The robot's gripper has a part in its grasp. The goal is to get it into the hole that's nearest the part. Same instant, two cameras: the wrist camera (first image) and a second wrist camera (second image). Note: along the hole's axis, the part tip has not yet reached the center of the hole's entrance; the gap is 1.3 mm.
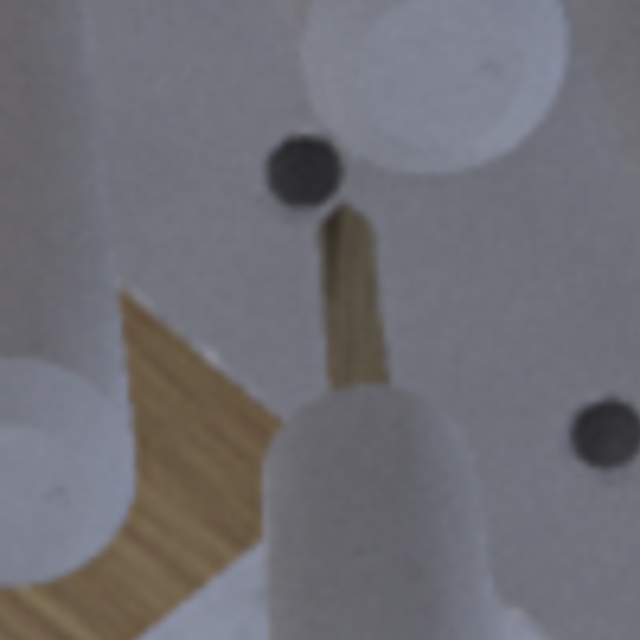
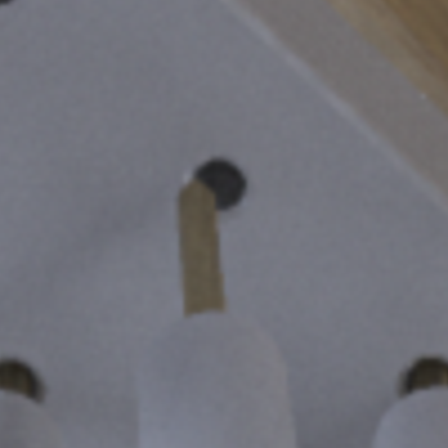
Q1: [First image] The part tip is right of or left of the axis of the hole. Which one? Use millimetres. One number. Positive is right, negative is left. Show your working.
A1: Tip at (342, 203), hole at (305, 177)
Gap along the axis ≈ 1.3 mm
Pushed straight in, it lands at (340, 194)
Its miss has a component of 30.5 px right
Scale that way ≈ 17.68 px/mm
Offset = 30.5 / 17.68 = 1.7 mm
Final answer: +1.7

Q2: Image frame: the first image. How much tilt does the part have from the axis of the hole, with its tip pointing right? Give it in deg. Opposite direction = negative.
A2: +3

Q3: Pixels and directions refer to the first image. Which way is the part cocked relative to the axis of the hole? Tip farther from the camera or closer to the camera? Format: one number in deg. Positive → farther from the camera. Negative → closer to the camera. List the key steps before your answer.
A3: If it were straight, the part would be seen about 24° from end-on
It's seen about 21° from end-on
Its tail end leans 24 - 21 = 3° closer to the camera, so its tip points farther from the camera
Final answer: +3

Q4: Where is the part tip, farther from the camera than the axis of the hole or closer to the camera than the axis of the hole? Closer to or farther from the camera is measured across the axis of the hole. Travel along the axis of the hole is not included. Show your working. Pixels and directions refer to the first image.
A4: The first image: tip at (342, 203), hole at (305, 177)
The second image: tip at (193, 180), hole at (218, 188)
Let g be the gap along the axis, d the offset away from the first image's camera, and s the offset to the right in the first image
s ≈ 1.7 mm
In the first image it looks 1.9 mm out along the axis: 0.4 g + 0.92 d - 0.01 s = 1.9
In the second image it looks -0.6 mm out along the axis: 0.33 g - 0.92 d + 0.22 s = -0.6
Solving: g = 1.3 mm, d = 1.5 mm
Final answer: farther
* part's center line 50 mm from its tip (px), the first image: (378, 588)
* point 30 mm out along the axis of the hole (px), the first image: (353, 409)
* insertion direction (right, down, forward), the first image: [-0.07, -0.47, 0.88]
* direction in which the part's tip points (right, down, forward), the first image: [-0.02, -0.43, 0.90]
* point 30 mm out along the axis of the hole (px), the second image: (212, 323)
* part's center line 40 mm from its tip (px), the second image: (212, 391)
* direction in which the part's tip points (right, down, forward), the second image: [-0.02, -0.43, 0.90]
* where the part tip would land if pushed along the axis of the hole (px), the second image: (193, 175)

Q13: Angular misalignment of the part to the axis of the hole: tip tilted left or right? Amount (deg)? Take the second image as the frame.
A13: left, 3°

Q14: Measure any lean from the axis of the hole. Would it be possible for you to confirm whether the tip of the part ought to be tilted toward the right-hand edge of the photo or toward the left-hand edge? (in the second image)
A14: It ought to be tilted toward the right-hand edge.
